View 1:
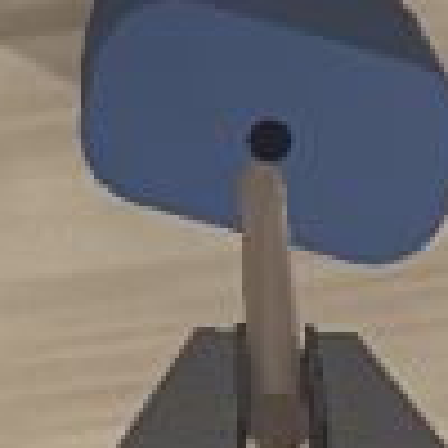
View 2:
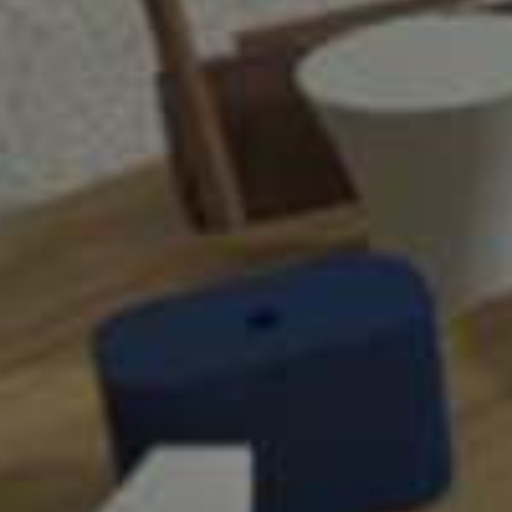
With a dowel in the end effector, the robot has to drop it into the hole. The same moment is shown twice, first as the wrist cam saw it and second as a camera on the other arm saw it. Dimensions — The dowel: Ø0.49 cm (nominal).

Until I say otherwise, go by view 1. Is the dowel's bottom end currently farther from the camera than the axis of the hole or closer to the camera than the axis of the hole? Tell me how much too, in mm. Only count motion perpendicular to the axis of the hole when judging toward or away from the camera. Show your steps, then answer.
View 1: tip at x=261, y=183, hole at x=269, y=141
View 2: tip at x=227, y=227, hole at x=261, y=319
Let g be the gap along the axis, d the offset away from view 1's camera, and s the offset to the right in view 1
s ≈ -2.1 mm
In view 1 it looks 4.3 mm out along the axis: 0.39 g + 0.92 d + 0.01 s = 4.3
In view 2 it looks 12.9 mm out along the axis: 0.89 g - 0.35 d + 0.28 s = 12.9
Solving: g = 14.6 mm, d = -1.5 mm
Answer: Closer, 1.5 mm

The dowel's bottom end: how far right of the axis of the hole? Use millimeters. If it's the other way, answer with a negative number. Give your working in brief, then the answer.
Tip at x=261, y=183, hole at x=269, y=141
Gap along the axis ≈ 14.5 mm
Pushed straight in, it lands at x=251, y=133
Its miss has a component of 16.8 px left
Scale that way ≈ 8.16 px/mm
Offset = 16.8 / 8.16 = 2.1 mm
Answer: -2.1

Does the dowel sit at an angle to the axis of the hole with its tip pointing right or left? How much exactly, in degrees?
Right, 2 degrees

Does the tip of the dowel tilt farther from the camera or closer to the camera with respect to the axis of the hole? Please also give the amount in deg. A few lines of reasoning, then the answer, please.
Tip at x=261, y=183
50 mm back along its center line: x=272, y=347
If it were straight, that would be at x=311, y=423
The difference has a component of 78.6 px closer to the camera
At about 10.89 px/mm, that's 78.6 / 10.89 = 7.2 mm
Its tail end leans asin(7.2 / 50) = 8° that way, so its tip points farther from the camera
Answer: Farther, 8 degrees
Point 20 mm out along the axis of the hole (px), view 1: x=286, y=211
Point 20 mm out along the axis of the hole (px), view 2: x=240, y=187
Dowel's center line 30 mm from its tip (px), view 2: x=166, y=16
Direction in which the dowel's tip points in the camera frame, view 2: [0.24, 0.92, 0.30]
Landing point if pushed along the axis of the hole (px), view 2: x=243, y=323

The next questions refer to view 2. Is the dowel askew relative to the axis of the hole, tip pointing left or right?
Right

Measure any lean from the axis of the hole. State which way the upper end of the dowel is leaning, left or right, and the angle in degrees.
Left, 7 degrees
